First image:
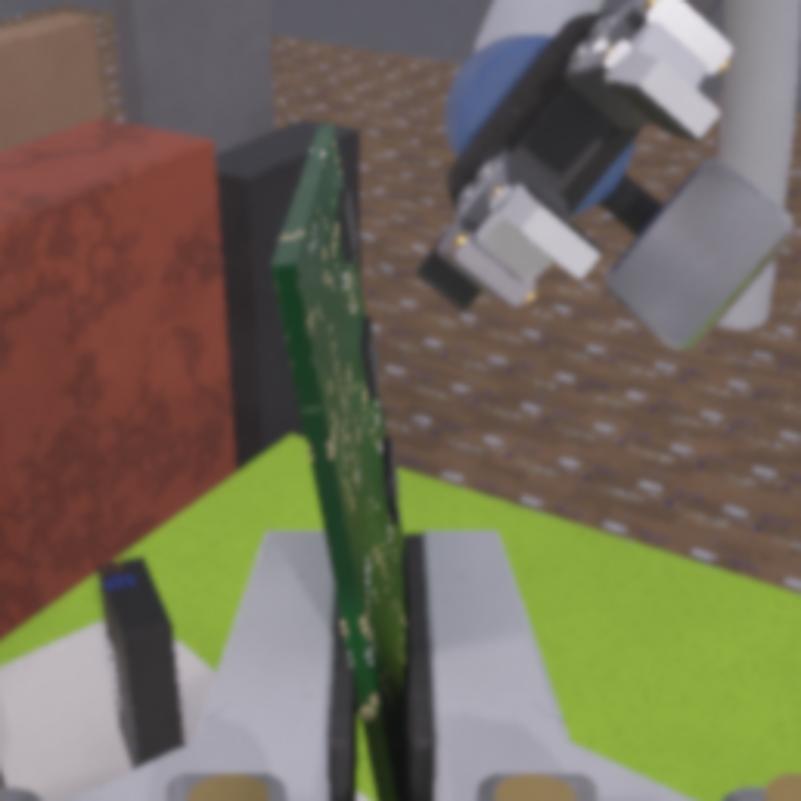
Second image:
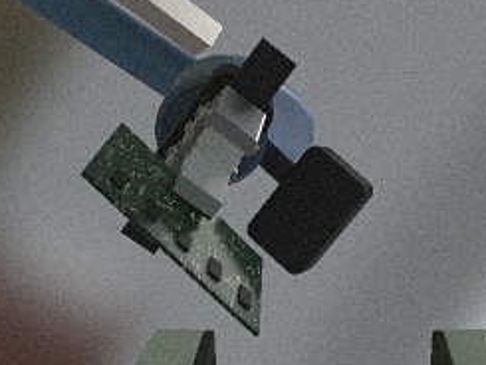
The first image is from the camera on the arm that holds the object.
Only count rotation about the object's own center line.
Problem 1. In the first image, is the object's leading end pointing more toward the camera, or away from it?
Away
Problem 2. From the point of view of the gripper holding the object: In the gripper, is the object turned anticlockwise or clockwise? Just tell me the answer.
Anticlockwise
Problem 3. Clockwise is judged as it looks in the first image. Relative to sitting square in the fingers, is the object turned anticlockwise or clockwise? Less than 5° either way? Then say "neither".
Anticlockwise
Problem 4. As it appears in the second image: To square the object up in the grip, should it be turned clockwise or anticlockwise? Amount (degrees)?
Anticlockwise, 9°
